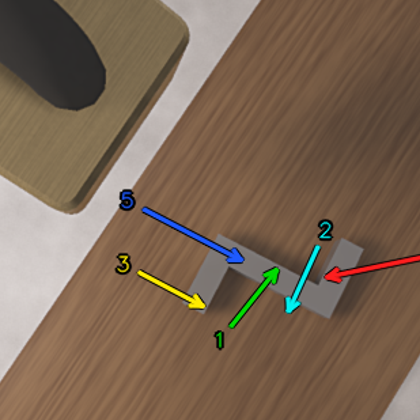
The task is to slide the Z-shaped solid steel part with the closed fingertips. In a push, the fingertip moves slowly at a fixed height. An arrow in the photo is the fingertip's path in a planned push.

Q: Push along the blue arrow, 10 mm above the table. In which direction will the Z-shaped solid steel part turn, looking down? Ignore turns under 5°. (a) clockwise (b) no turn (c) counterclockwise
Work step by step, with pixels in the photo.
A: The push goes from [144, 209] to [241, 260].
In the photo, it goes mostly right.
The center of mass is at [271, 276].
The push's line passes through the center of mass.
Pushing right, through the center of mass, slides it with almost no turn.
Answer: b
